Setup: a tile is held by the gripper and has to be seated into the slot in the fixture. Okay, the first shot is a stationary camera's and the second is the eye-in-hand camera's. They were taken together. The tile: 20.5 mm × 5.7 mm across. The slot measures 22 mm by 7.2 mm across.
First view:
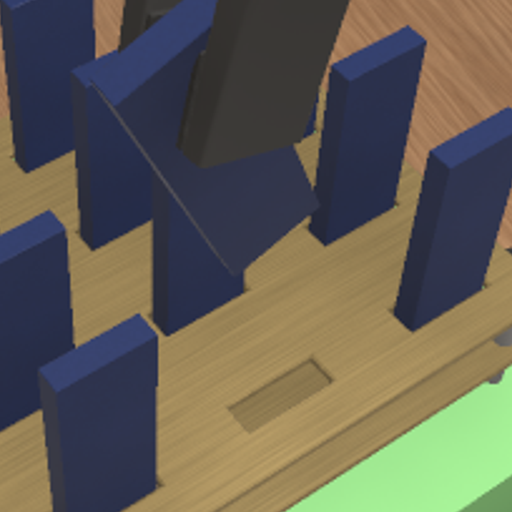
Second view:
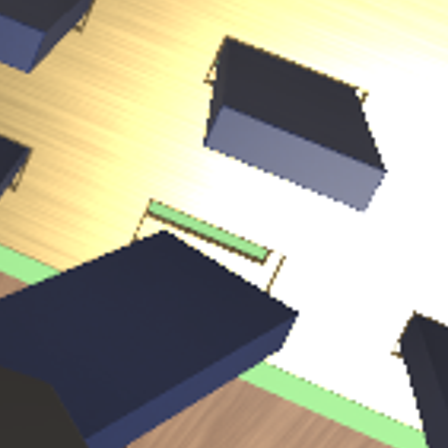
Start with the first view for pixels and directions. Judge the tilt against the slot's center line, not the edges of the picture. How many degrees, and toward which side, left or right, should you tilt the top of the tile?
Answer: 11 degrees, right
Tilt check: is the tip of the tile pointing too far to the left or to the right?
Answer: right
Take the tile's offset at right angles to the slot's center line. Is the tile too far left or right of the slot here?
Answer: left
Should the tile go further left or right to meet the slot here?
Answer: right
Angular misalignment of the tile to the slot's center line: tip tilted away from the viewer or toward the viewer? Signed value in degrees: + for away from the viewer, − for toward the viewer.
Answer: 24
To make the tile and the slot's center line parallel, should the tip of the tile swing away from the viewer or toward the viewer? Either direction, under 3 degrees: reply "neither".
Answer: toward
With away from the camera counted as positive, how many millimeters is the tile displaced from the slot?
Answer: 6.0 mm
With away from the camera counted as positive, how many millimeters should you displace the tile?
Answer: -6.0 mm
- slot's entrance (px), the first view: (280, 392)
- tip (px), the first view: (268, 231)
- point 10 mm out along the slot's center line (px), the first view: (284, 364)
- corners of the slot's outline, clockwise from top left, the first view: (227, 406), (311, 355), (333, 379), (249, 431)
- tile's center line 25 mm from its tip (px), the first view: (243, 187)
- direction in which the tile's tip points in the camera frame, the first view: [0.29, 0.32, 0.90]
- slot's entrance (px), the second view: (207, 249)
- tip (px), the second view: (222, 287)
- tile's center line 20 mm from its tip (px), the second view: (142, 328)
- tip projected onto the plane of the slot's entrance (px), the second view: (228, 202)
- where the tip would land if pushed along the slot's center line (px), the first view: (255, 364)
